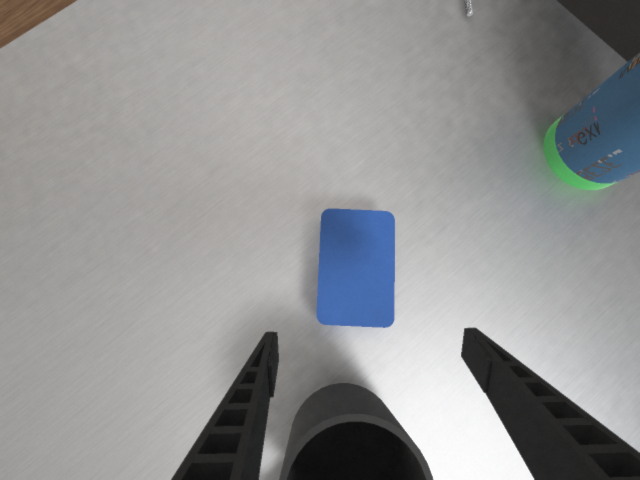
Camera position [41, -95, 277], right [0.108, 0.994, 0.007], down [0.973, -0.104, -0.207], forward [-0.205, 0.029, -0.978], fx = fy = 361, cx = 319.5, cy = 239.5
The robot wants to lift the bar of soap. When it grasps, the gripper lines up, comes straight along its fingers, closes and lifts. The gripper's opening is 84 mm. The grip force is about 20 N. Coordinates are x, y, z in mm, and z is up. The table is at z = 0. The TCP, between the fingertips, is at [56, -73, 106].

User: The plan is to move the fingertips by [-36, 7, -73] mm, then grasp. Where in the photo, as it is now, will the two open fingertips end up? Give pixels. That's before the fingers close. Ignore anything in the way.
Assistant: [295, 280] and [419, 277]

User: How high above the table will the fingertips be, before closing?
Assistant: 33 mm

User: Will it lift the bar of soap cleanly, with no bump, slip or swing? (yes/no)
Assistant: no

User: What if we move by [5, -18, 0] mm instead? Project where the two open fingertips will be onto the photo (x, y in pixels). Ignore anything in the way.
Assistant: [240, 362] and [426, 358]

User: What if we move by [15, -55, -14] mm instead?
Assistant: [169, 389] and [344, 385]

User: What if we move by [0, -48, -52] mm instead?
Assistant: [206, 348] and [348, 345]

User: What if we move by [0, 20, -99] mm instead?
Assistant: [320, 331] and [436, 329]

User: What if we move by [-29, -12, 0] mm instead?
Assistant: [248, 285] and [425, 282]

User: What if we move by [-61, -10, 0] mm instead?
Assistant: [246, 220] and [418, 217]

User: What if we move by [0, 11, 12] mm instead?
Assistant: [302, 345] and [499, 340]

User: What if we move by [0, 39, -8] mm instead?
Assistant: [361, 335] and [535, 331]
